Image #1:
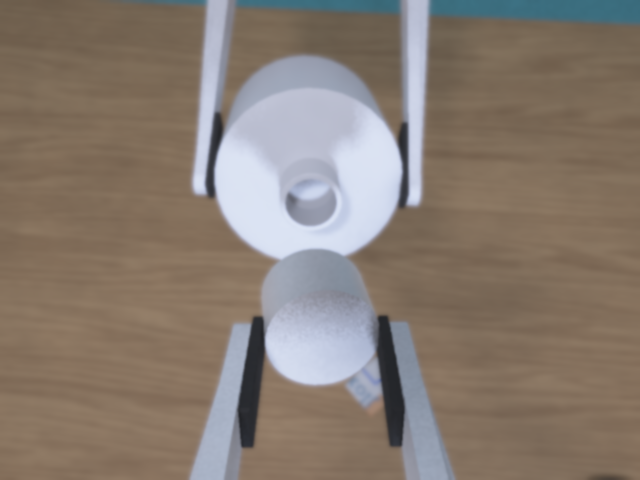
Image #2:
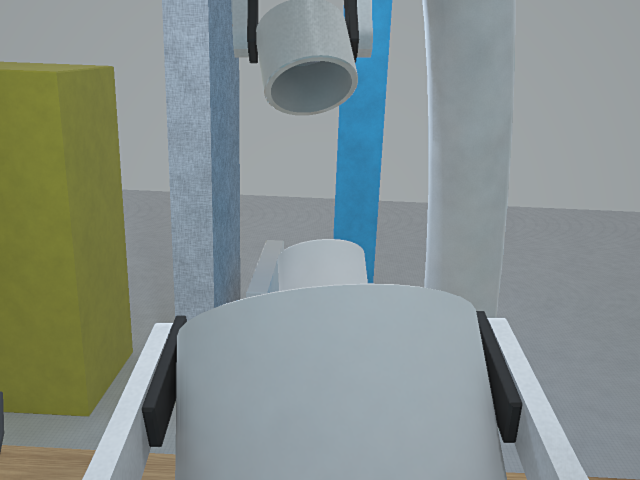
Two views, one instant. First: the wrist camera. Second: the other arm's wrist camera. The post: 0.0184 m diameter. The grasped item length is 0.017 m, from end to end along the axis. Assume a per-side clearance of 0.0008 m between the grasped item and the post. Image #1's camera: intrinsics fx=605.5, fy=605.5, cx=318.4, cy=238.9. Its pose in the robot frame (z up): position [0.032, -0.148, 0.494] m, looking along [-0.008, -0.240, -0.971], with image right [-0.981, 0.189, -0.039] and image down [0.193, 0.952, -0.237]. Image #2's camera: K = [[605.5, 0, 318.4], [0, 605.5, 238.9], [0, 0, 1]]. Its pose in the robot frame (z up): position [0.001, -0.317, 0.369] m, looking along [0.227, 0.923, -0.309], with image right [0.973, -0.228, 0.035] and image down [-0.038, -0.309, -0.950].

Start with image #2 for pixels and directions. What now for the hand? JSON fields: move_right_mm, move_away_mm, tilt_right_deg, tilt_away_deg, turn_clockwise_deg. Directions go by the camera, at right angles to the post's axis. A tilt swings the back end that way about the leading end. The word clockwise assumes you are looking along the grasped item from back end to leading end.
{"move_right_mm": -1.2, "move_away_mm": -2.3, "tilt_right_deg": 5, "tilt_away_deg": 1, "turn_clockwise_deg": 0}
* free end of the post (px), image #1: [311, 203]
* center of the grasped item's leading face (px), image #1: [312, 293]
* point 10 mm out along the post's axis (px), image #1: [312, 218]
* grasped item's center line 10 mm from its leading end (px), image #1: [318, 318]
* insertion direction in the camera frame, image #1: [-0.05, -0.46, 0.89]
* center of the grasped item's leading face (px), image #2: [311, 88]
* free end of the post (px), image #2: [320, 255]
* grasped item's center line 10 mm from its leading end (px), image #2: [305, 55]
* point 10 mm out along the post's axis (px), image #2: [317, 212]
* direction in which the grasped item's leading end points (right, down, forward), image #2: [0.16, 0.91, -0.38]
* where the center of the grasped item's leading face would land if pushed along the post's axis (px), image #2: [326, 258]
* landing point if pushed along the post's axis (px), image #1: [306, 210]
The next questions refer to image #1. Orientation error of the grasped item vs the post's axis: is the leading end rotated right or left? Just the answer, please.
left
